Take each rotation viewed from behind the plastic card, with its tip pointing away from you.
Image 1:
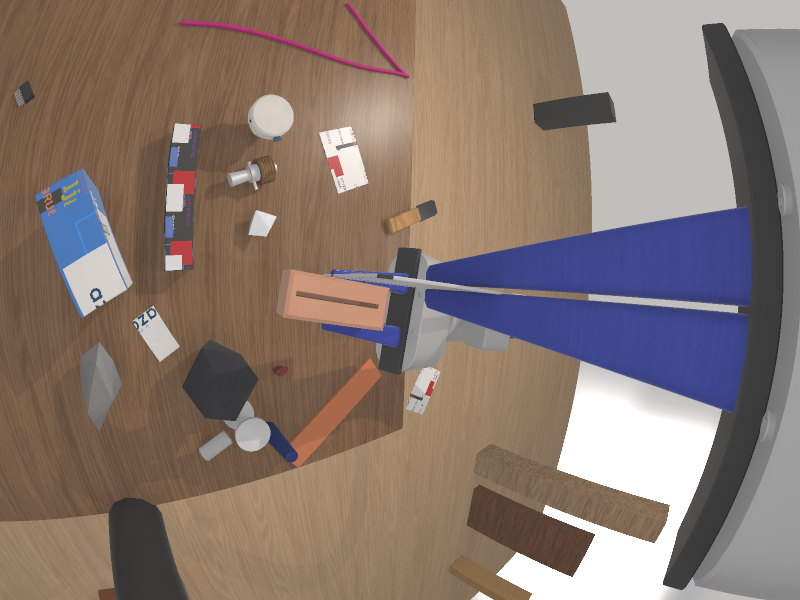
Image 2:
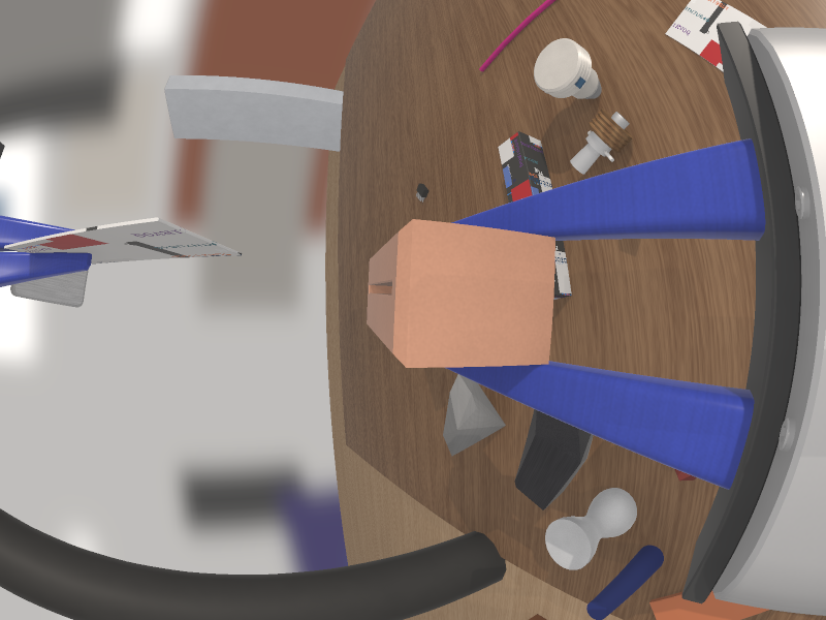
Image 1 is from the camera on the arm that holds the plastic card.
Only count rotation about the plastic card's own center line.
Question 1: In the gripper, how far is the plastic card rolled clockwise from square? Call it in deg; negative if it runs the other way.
+4

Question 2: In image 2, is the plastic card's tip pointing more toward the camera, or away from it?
Toward

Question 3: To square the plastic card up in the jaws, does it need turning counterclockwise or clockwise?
Counterclockwise

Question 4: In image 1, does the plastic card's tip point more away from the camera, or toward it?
Away
